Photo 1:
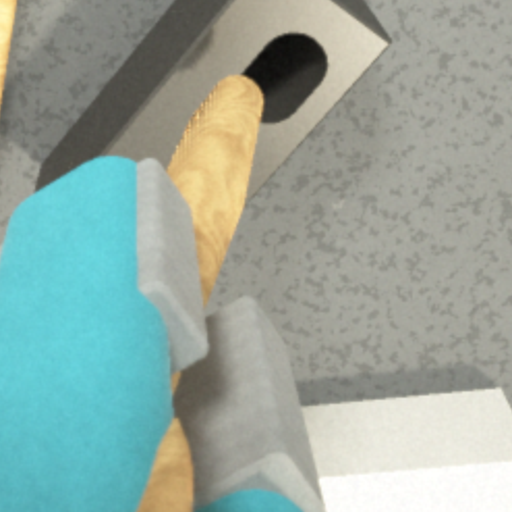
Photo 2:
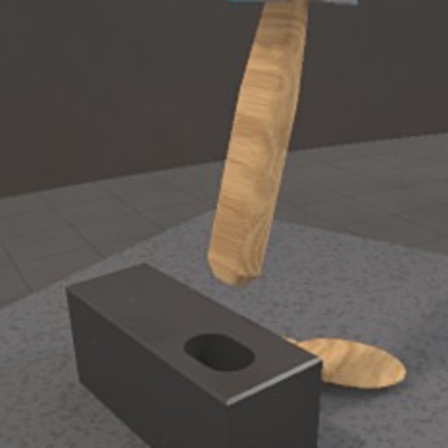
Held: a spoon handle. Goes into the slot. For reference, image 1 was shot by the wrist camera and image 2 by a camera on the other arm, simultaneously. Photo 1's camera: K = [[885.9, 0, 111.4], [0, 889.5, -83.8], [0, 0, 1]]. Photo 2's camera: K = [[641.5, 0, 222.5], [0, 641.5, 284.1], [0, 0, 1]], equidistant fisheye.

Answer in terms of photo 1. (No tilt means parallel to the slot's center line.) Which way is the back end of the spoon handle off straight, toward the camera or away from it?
Toward the camera, by 12°.
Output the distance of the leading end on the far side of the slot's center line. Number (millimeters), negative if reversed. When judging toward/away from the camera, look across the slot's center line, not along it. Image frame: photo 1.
-3.3
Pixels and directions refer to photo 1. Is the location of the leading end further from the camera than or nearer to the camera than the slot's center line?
Nearer
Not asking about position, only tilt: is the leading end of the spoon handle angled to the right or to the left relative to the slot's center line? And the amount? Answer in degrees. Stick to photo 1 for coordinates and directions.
7° right
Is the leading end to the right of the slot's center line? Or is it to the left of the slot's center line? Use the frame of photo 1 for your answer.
Left
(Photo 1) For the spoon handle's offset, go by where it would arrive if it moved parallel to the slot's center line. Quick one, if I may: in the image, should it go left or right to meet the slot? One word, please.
right
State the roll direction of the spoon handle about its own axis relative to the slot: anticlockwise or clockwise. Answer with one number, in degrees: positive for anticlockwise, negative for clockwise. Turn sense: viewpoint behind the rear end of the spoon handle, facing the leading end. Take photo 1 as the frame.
+2
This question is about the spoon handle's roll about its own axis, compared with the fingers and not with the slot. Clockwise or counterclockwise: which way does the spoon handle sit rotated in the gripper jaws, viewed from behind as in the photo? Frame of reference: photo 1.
Counterclockwise
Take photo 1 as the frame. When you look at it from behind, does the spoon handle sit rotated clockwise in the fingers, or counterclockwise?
counterclockwise
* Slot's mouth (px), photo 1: x=280, y=78
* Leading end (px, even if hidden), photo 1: x=226, y=110
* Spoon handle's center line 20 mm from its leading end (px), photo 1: x=215, y=145
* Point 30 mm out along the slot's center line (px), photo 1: x=306, y=155
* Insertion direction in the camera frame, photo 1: [0.05, -0.24, 0.97]
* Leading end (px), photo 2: x=230, y=280
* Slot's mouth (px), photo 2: x=218, y=351
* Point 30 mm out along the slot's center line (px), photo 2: x=215, y=239
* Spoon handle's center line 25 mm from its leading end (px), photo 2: x=249, y=185
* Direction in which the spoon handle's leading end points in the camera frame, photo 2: [-0.19, 0.94, 0.29]
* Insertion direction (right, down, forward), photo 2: [0.02, 0.91, 0.41]
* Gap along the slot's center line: 14.6 mm
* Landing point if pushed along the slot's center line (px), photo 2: x=231, y=330
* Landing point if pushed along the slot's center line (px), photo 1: x=220, y=76
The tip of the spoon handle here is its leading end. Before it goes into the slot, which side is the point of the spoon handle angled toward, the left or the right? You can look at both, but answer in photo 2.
It's angled toward the left.
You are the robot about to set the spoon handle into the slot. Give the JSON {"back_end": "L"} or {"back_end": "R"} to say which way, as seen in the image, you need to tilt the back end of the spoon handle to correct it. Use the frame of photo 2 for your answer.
{"back_end": "L"}
